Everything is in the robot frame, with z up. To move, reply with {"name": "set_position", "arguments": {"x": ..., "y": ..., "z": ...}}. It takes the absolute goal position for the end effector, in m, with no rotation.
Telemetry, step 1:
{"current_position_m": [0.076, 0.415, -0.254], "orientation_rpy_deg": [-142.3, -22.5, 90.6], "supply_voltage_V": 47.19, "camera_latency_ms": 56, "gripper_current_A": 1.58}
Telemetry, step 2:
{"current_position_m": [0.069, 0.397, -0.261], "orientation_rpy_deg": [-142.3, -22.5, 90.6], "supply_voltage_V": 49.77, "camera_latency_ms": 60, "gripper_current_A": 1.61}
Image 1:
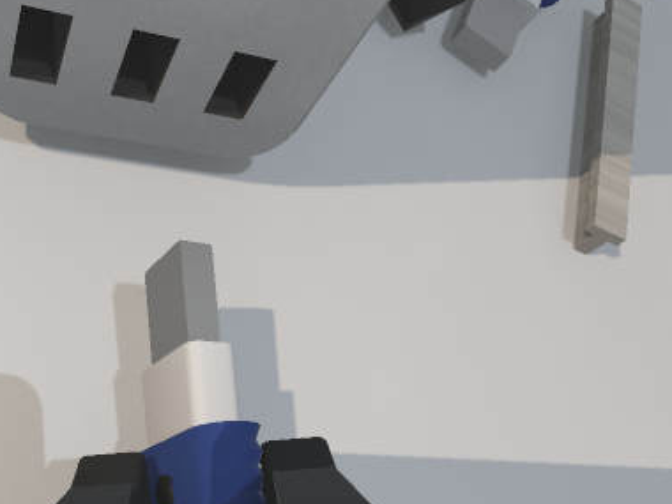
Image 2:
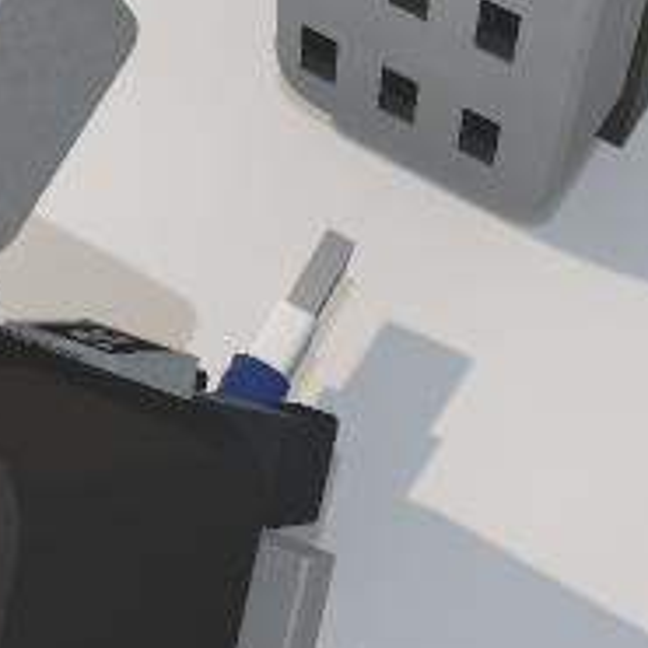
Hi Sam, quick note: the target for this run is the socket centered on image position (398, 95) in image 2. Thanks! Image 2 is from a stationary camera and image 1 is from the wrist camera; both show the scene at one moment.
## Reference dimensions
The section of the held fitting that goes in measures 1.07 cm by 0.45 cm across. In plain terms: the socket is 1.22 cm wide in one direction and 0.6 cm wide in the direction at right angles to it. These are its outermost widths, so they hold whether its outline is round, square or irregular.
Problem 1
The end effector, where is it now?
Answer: [0.069, 0.397, -0.261]
